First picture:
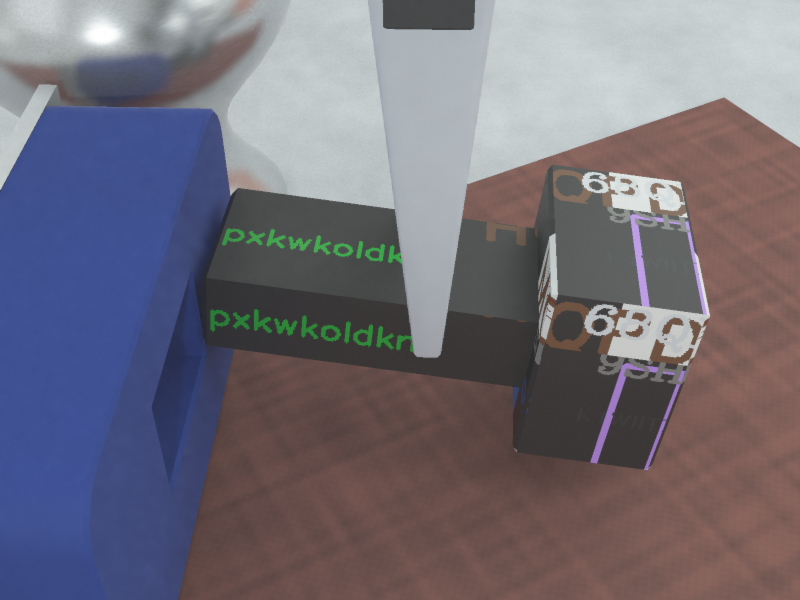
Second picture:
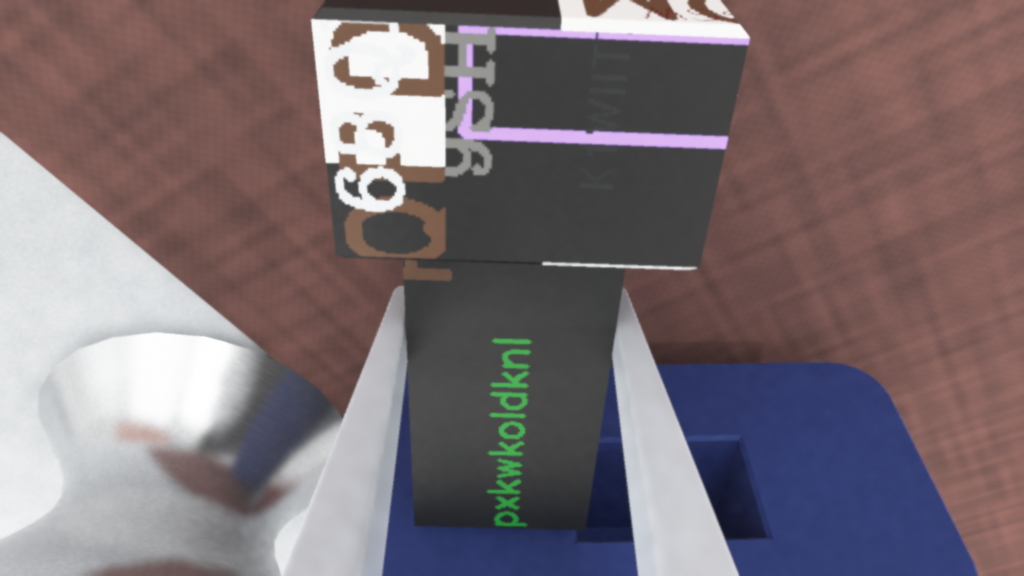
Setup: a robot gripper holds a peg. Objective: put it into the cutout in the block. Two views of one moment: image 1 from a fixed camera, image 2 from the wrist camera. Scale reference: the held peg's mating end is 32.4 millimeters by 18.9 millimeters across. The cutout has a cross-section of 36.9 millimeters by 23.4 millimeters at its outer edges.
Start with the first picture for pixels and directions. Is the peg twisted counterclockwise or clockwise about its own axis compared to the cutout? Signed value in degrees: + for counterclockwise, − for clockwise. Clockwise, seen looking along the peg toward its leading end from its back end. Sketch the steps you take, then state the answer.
Across its leading end, its midline runs from [217, 234] to [217, 292]
Matched to the cutout, that would run from [217, 234] to [217, 291]
So it's rolled about 1° clockwise
=> -1
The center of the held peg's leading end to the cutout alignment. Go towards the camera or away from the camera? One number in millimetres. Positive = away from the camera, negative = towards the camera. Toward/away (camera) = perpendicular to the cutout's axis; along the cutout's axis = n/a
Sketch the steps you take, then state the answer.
The first picture: leading end at [217, 263], cutout at [182, 378]
The second picture: leading end at [500, 493], cutout at [662, 485]
Let g be the gap along the axis, d the offset away from the first picture's camera, and s the offset downward in the first picture
s ≈ -24.2 mm
In the first picture it looks 6.6 mm out along the axis: 0.97 g + 0.23 d + 0.01 s = 6.6
In the second picture it looks -30.6 mm across the axis (right is positive): -0.92 d + 0.39 s = -30.6
Solving: g = 1.6 mm, d = 23.0 mm
=> -23.0
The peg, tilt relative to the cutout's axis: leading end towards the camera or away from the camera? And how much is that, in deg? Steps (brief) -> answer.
If it were straight, the peg would be seen about 78° from end-on
It's seen about 81° from end-on
Its back end leans 81 - 78 = 3° away from the camera, so its leading end points towards the camera
=> 3° towards
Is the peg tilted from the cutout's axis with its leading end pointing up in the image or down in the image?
up
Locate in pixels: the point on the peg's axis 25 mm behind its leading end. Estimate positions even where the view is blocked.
[330, 279]
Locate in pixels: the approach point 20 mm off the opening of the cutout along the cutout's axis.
[282, 381]
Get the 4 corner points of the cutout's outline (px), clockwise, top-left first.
[191, 273], [205, 356], [172, 490], [153, 407]
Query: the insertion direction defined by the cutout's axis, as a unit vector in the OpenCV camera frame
[-1.00, -0.02, 0.04]
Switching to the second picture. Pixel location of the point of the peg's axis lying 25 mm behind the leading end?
[505, 401]
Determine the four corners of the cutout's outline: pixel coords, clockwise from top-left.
[568, 441], [738, 438], [768, 535], [577, 539]
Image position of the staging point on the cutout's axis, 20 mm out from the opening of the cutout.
[676, 424]
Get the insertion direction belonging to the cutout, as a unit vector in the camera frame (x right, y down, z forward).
[0.00, 0.75, 0.66]
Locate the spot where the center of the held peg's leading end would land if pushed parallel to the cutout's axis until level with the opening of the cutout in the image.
[500, 497]
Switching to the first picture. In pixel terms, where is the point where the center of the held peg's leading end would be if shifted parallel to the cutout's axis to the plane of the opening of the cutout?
[209, 263]
